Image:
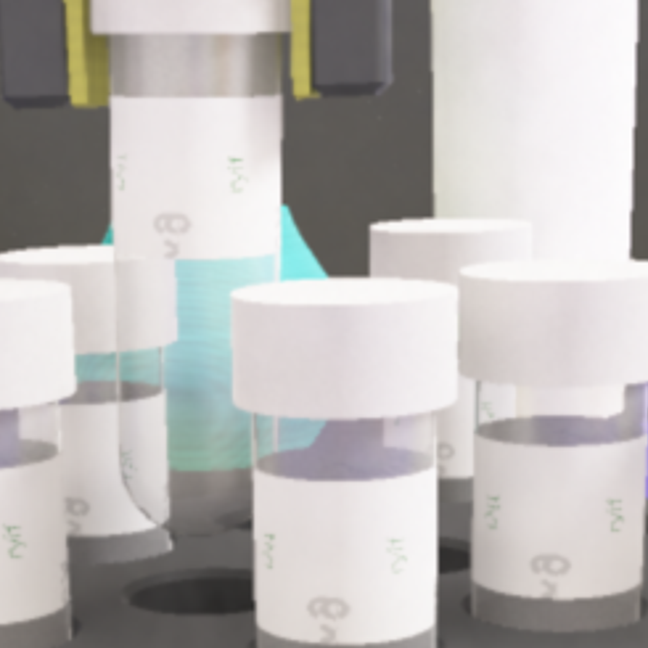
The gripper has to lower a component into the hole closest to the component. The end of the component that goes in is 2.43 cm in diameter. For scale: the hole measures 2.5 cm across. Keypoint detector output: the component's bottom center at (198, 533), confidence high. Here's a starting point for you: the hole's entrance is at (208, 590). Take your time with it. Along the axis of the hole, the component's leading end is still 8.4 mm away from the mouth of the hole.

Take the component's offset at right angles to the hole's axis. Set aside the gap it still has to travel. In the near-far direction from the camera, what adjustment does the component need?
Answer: Move it nearer the camera.
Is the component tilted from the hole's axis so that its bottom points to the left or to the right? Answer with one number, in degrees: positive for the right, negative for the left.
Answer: -1
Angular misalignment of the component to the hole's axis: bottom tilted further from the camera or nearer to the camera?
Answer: further
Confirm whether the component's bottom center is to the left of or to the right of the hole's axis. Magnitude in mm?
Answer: 1 mm left
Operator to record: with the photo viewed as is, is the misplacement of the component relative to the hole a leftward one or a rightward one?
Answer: Leftward
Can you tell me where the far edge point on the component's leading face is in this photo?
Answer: (198, 529)
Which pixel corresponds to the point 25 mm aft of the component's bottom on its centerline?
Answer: (197, 371)
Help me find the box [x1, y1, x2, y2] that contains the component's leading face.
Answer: [183, 529, 214, 537]
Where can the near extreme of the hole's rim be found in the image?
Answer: (209, 612)
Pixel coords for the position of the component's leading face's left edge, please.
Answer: (183, 533)
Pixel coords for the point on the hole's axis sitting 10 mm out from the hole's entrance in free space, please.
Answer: (207, 527)
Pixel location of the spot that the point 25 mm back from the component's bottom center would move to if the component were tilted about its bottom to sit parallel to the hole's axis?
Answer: (193, 371)
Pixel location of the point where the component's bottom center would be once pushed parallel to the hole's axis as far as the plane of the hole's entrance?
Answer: (200, 585)
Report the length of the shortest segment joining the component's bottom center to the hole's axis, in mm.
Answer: 3
